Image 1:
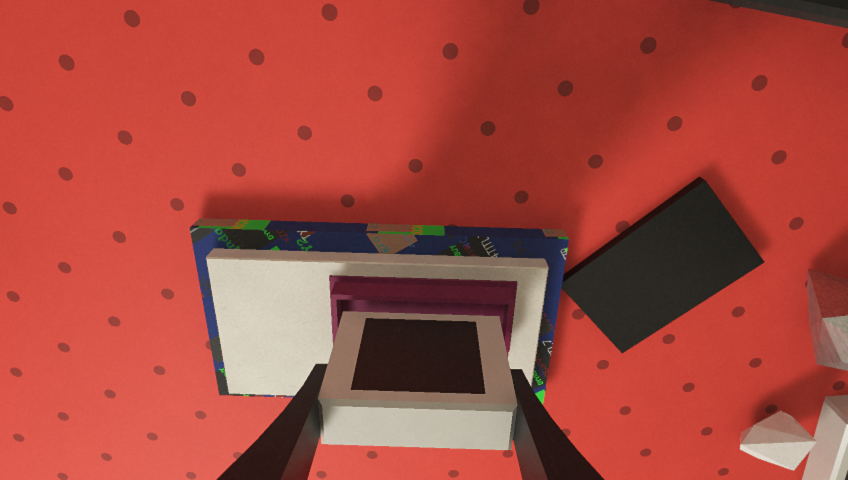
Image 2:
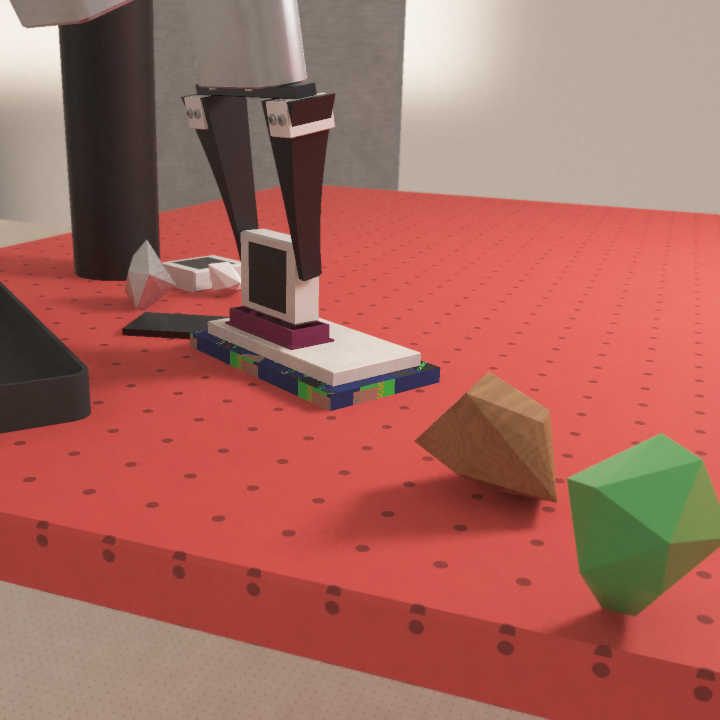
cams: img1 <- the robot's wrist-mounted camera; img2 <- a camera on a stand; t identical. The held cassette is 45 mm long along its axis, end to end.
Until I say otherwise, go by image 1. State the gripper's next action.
It's lined up and straight, so slide it straight in.
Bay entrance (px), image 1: (421, 329)
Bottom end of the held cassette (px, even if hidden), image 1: (420, 331)
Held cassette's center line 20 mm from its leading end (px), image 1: (419, 368)
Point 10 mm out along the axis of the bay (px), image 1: (421, 346)
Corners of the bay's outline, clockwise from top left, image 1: (336, 299), (508, 304), (502, 357), (339, 352)
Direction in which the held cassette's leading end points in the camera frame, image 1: [0.02, -0.42, 0.91]
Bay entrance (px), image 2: (278, 315)
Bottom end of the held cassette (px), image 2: (278, 314)
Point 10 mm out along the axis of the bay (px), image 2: (278, 299)
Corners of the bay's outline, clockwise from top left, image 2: (233, 308), (264, 303), (324, 324), (292, 330)
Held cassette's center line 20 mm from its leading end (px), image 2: (278, 280)
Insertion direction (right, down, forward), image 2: [-0.03, 0.95, 0.31]
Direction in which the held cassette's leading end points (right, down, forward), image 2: [-0.03, 0.95, 0.31]
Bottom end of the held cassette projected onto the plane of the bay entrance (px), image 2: (278, 316)
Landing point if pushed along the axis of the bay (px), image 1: (420, 329)
